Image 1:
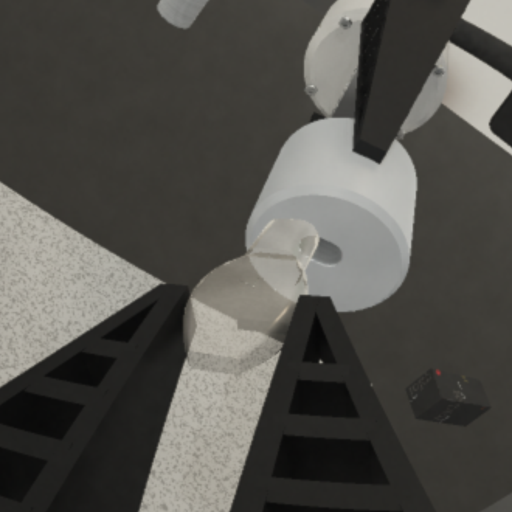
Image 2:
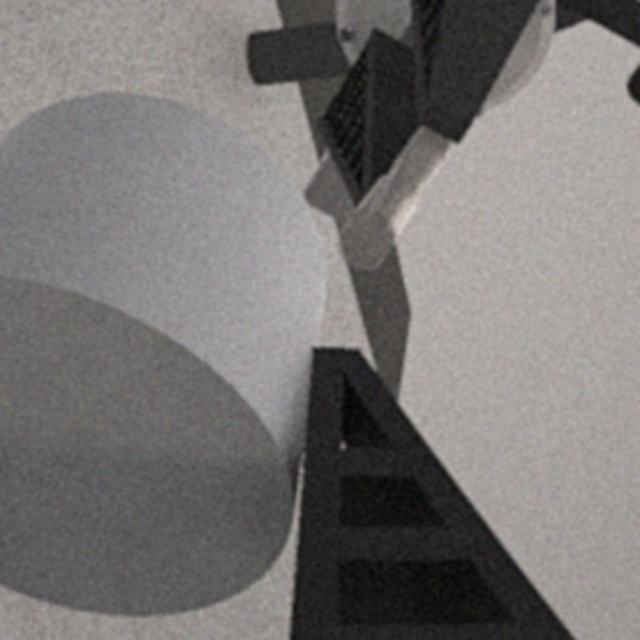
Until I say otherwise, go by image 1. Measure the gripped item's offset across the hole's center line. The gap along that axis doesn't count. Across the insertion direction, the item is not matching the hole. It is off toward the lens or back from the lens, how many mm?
Toward the lens, 25.7 mm.
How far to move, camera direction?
25.7 mm away from the camera.
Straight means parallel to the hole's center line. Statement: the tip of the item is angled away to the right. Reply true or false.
true
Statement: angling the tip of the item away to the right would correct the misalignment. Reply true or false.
false
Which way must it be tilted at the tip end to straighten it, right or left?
left
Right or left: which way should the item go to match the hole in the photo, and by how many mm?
Right, 7.2 mm
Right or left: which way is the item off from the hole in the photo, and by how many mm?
Left, 7.2 mm
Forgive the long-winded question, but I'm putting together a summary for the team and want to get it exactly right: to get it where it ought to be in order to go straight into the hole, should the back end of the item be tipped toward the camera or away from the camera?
Away
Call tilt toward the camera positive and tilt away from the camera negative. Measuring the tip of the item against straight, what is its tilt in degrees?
-15°
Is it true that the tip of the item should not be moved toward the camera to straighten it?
No
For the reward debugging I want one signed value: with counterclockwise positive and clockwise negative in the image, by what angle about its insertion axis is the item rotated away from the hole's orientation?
27°
